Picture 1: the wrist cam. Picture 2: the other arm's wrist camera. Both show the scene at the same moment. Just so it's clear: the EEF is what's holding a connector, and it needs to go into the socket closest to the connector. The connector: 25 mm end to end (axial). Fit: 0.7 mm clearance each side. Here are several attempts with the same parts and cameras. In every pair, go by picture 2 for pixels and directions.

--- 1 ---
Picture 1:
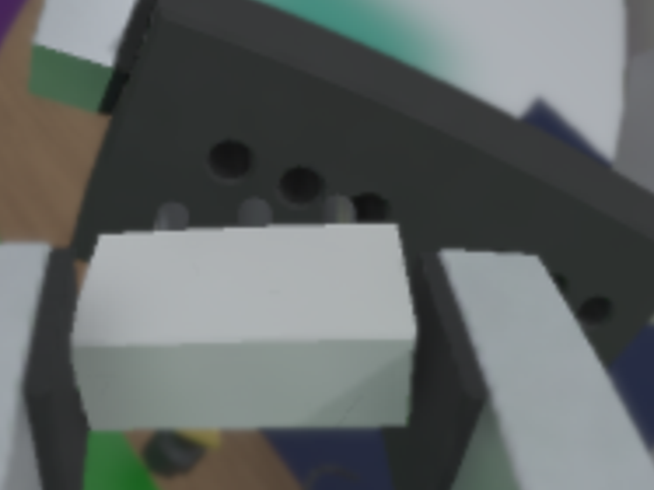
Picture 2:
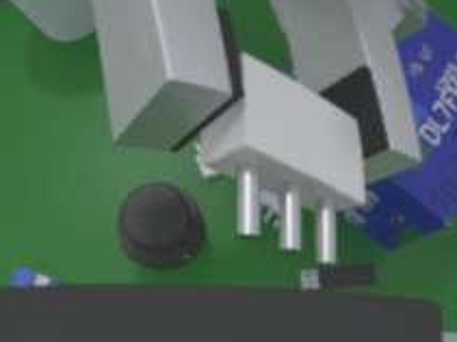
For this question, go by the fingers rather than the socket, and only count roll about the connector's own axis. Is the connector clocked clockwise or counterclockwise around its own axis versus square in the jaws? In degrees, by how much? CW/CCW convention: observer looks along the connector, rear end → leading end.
Counterclockwise, 8°
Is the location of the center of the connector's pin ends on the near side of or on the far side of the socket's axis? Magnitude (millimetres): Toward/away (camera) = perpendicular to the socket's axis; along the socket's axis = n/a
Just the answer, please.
Far side, 2 mm
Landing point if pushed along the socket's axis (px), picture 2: [292, 306]

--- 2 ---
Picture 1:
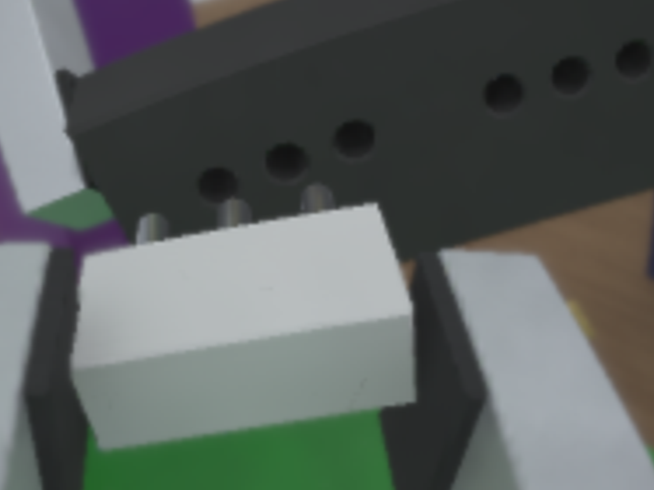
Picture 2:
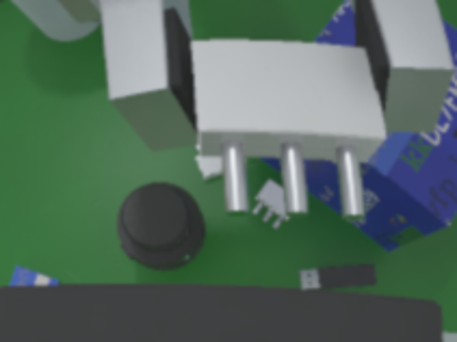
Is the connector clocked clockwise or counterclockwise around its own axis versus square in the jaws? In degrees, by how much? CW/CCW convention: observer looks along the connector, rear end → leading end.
Counterclockwise, 14°
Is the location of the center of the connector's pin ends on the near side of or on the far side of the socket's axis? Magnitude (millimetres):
Near side, 2 mm
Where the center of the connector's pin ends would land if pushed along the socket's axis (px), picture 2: [302, 302]
